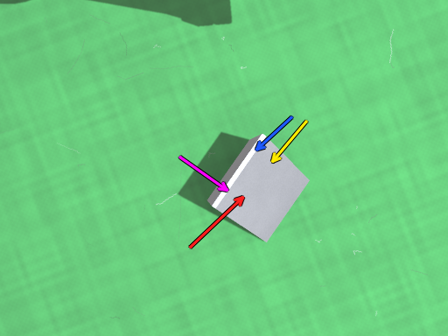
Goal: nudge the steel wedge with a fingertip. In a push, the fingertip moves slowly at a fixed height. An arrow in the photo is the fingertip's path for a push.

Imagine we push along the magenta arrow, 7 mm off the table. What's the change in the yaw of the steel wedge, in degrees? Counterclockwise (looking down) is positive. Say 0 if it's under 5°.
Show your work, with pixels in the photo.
The push goes from (180, 157) to (226, 190).
In the photo, it goes mostly right.
The center of mass is at (253, 185).
The push's line passes below the center of mass.
Pushing right, below the center of mass, turns it counterclockwise.
Answer: 28
